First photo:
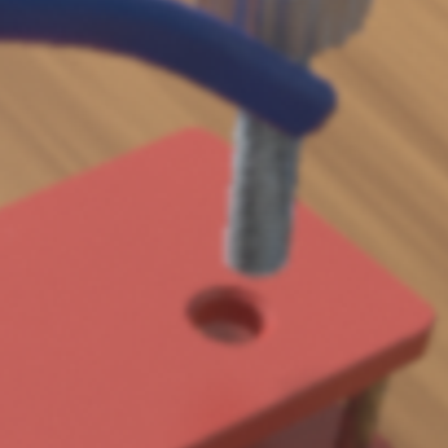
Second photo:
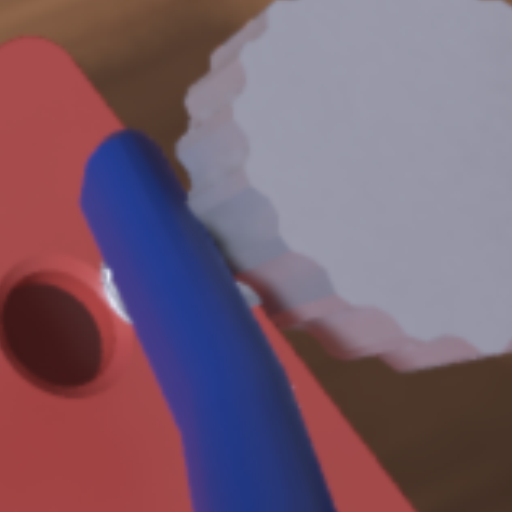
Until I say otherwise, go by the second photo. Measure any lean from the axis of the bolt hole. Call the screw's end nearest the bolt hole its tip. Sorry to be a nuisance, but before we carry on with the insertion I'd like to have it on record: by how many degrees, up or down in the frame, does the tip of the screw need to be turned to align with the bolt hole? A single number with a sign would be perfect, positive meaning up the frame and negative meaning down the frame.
-5.7°
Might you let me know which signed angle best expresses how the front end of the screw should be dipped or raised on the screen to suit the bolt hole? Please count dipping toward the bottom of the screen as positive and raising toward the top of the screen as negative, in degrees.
+5.7°
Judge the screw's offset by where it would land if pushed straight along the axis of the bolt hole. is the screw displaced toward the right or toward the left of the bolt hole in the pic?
toward the right
